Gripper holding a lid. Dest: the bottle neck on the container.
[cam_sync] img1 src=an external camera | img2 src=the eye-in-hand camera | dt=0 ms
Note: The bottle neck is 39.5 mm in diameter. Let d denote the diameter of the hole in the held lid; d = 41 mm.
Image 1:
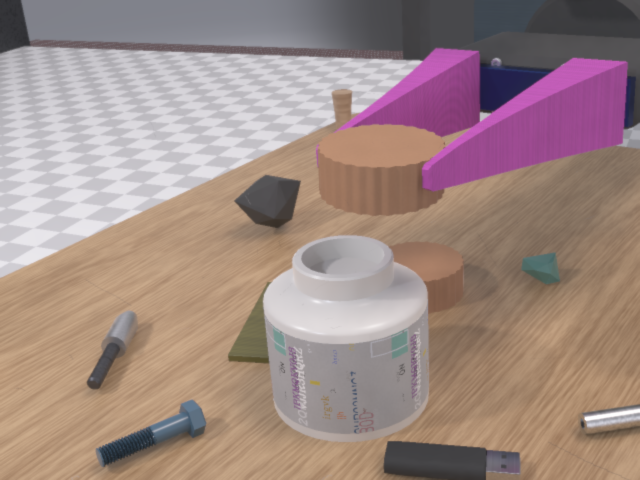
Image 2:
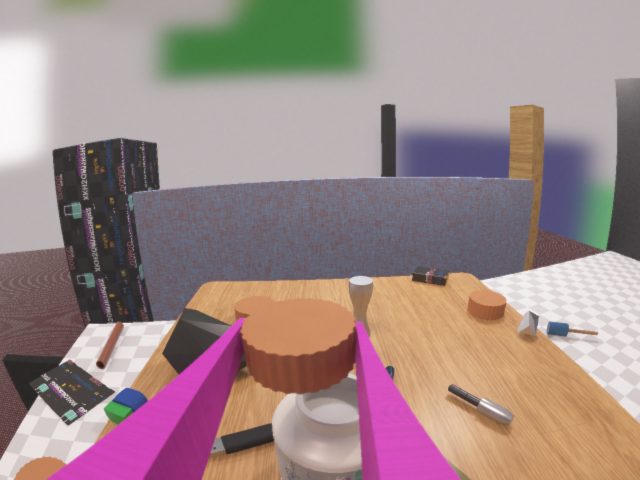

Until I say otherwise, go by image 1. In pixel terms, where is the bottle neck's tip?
[342, 255]
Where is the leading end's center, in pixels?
[381, 190]
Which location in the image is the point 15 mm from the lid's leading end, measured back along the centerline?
[381, 151]
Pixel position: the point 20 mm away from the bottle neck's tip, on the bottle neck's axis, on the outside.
[339, 208]
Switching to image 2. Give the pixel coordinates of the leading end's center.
[301, 358]
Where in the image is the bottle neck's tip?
[336, 396]
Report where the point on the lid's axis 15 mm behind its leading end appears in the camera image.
[298, 328]
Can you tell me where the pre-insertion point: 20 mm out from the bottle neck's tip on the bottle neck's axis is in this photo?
[336, 364]
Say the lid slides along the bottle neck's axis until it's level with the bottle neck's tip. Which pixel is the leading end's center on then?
[304, 405]
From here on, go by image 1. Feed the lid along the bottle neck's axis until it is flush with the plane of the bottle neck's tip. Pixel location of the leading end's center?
[384, 258]
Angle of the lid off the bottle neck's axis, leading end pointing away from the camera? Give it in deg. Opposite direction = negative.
1
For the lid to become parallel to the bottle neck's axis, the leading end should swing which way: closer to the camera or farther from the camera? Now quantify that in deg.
Closer, 1°
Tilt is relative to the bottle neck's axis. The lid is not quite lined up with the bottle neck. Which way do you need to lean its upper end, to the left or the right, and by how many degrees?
To the left, 2°
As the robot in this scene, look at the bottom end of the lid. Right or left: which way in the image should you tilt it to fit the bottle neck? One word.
right
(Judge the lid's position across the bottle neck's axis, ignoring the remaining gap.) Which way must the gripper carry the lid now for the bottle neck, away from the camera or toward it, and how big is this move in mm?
Away from the camera, 4.1 mm.
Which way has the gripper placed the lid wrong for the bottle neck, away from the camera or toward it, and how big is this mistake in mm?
Toward the camera, 4.1 mm.
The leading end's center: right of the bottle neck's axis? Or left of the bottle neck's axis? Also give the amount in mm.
Right, 15.9 mm
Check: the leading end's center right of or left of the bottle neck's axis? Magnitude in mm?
Right, 15.9 mm
